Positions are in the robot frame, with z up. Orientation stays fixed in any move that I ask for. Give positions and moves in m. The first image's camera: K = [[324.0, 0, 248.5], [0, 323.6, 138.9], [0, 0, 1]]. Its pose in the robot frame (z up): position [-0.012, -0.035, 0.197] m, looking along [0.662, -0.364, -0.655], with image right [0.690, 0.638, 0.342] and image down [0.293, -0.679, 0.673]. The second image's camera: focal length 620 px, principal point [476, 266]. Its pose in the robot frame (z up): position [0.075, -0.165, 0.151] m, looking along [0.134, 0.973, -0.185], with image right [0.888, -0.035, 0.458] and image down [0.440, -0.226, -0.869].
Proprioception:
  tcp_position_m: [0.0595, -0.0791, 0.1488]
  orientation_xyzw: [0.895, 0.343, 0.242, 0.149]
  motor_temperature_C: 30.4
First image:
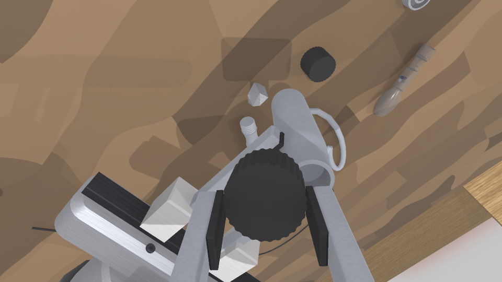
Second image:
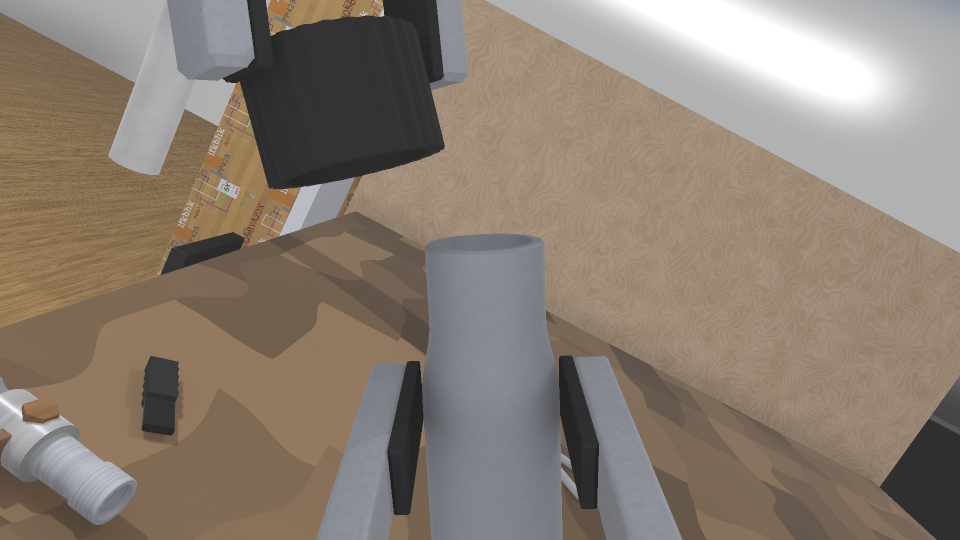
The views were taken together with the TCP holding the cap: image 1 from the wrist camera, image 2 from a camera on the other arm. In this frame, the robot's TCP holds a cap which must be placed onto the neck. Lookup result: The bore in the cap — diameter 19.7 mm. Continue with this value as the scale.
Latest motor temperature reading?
30.4 C
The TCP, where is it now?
[0.0595, -0.0791, 0.1488]
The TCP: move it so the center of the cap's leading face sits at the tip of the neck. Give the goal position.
[0.0800, -0.0738, 0.1467]
